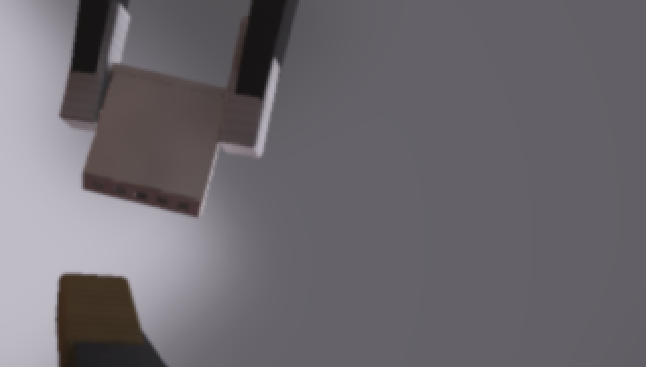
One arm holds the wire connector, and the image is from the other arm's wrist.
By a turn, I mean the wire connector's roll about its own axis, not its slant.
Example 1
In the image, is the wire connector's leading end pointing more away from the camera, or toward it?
toward
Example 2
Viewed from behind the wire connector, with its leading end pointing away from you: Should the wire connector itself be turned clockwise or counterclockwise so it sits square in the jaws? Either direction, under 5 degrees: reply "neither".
clockwise
